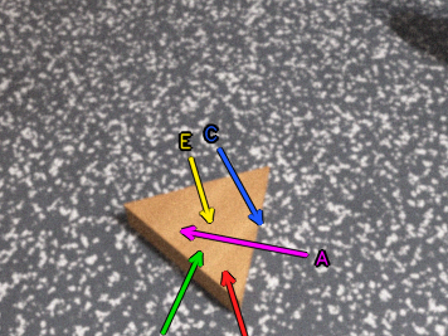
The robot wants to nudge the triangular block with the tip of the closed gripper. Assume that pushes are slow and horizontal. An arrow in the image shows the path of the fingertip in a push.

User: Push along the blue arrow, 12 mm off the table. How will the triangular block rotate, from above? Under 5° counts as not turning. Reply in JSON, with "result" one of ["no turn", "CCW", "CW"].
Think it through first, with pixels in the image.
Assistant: The push goes from (219, 149) to (260, 222).
In the image, it goes mostly down.
The center of mass is at (211, 229).
The push's line passes right of the center of mass.
Pushing down, right of the center of mass, turns it clockwise.
Answer: {"result": "CW"}
